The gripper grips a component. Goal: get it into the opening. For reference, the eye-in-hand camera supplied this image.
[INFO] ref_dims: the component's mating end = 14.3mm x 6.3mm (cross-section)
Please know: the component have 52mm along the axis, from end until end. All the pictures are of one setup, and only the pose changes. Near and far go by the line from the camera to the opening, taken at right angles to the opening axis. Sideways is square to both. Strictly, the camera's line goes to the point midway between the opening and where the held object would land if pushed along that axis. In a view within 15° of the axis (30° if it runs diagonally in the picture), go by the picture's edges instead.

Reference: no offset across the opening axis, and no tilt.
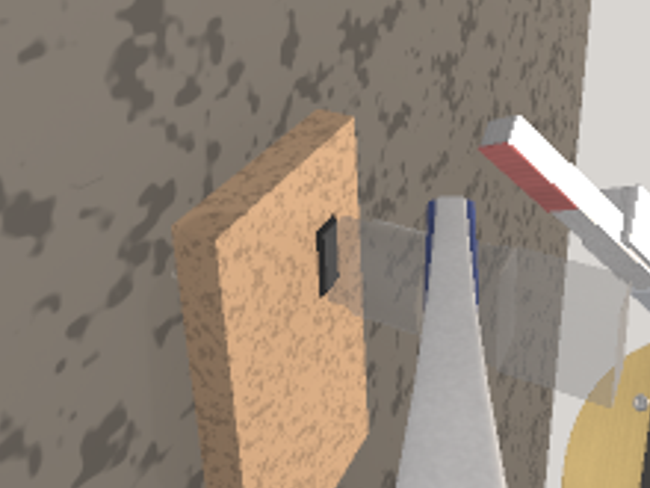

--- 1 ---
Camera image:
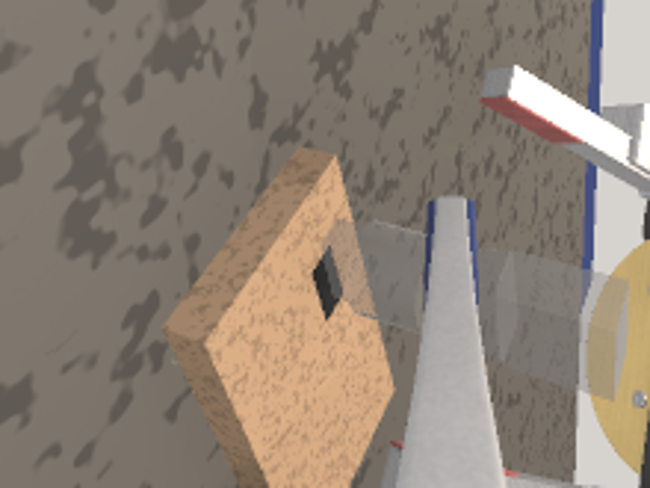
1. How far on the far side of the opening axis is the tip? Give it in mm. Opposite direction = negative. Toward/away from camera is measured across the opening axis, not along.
-7.5
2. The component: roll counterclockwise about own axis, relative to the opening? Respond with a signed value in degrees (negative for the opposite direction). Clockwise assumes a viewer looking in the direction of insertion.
-1.3
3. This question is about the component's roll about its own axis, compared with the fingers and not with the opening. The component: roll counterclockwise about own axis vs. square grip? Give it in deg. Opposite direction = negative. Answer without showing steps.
13.9
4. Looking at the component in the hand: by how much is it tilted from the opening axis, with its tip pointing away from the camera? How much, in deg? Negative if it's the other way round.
0.0
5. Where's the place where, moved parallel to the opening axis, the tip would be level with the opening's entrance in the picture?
(319, 253)

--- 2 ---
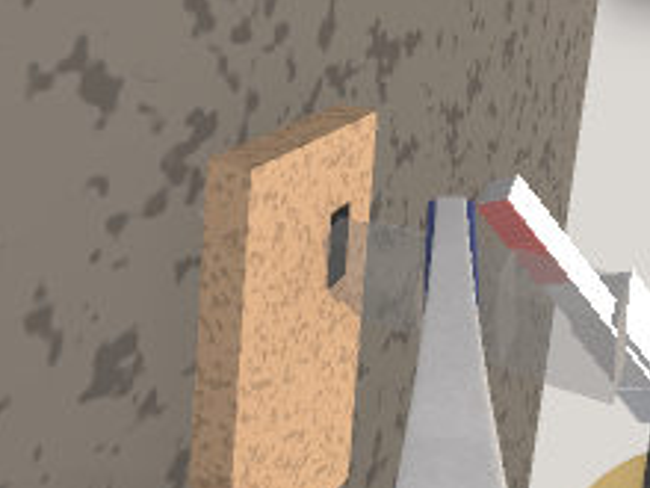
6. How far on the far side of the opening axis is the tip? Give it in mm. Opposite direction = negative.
-0.4
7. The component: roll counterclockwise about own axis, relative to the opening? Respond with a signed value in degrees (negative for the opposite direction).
20.6
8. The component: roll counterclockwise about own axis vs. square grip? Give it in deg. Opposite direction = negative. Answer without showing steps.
7.5
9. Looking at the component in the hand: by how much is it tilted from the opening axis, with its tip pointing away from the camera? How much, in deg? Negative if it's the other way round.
0.0
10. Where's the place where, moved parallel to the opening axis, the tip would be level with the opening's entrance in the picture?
(333, 257)

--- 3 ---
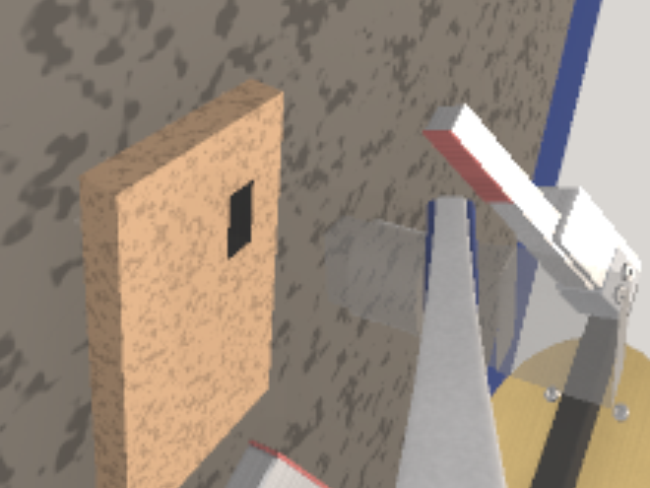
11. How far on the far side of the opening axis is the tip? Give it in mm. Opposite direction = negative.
1.1
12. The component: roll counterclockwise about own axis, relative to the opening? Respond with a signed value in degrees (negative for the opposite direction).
-0.3
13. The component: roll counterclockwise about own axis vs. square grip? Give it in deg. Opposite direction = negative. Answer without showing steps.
-0.8
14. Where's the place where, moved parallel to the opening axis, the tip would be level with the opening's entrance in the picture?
(246, 215)

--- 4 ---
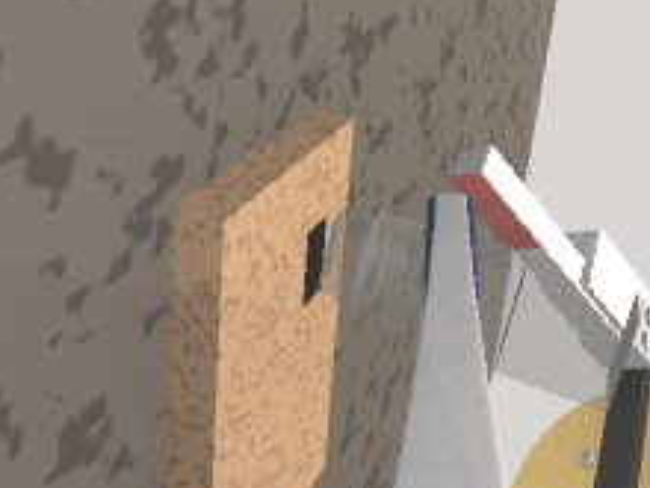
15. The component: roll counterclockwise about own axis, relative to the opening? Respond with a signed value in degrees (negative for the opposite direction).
1.0
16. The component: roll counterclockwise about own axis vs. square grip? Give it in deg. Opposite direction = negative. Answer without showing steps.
-4.7
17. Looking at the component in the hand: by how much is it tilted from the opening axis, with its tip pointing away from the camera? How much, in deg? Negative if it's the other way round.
-10.7
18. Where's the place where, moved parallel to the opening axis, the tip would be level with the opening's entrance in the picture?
(320, 243)

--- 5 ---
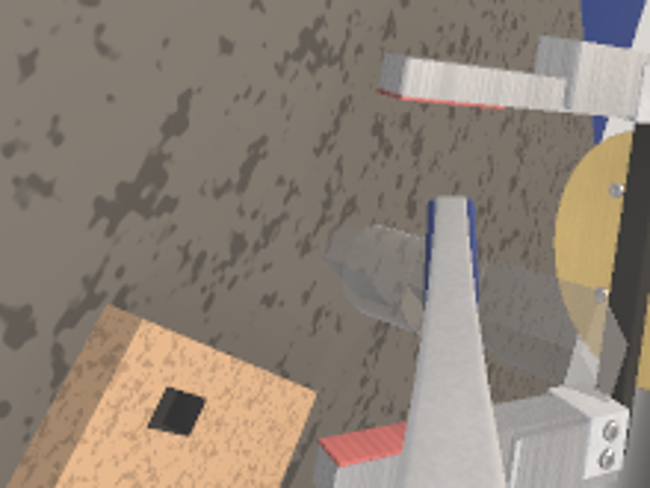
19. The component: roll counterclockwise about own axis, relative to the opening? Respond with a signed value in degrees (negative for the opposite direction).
-9.8
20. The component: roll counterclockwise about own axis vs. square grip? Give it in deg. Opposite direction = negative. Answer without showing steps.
28.6
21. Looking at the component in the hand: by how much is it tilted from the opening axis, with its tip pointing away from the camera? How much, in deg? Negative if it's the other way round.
11.4
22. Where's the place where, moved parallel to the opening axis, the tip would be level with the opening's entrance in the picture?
(255, 228)

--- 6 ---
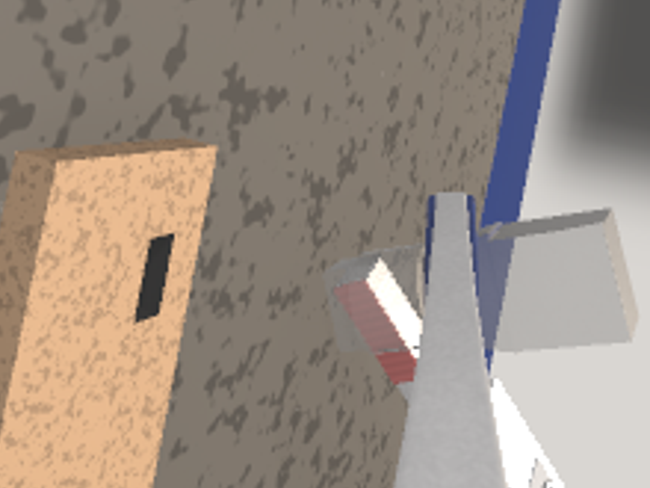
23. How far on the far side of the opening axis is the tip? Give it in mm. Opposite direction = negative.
12.6
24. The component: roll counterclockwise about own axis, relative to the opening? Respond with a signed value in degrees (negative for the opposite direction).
8.6
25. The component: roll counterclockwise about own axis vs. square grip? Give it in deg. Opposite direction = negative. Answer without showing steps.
-17.7
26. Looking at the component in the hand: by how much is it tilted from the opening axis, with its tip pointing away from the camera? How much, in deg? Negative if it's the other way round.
11.4
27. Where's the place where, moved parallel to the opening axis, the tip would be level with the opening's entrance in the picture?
(200, 263)

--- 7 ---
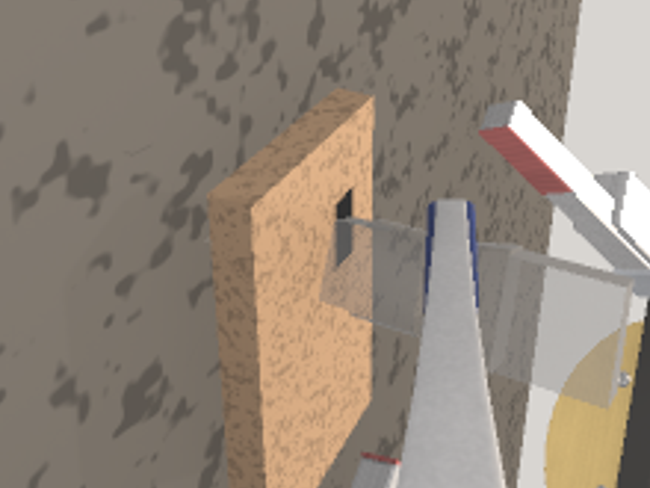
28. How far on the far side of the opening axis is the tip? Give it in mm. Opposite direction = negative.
-5.5
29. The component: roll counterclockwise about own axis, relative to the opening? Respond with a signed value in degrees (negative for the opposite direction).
-28.3
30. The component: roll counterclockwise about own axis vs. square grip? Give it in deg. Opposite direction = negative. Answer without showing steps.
-28.3
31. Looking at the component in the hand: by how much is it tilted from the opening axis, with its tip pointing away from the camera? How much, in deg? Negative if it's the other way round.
2.3
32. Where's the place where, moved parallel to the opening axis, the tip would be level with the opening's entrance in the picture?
(323, 253)
